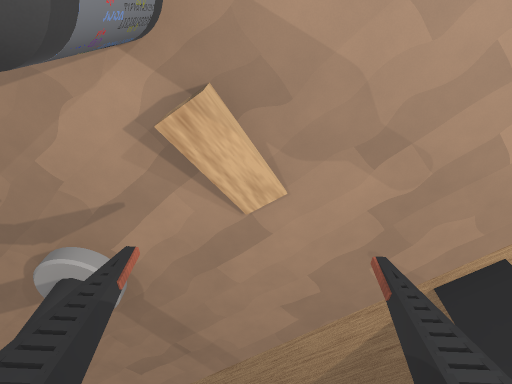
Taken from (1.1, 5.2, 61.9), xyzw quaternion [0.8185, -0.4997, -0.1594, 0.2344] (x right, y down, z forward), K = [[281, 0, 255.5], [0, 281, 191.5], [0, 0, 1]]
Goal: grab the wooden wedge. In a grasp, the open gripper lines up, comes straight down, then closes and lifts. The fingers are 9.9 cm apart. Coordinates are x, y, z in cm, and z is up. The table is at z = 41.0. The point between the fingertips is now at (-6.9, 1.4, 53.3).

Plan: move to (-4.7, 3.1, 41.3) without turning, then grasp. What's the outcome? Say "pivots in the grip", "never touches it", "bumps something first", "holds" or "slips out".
bumps something first
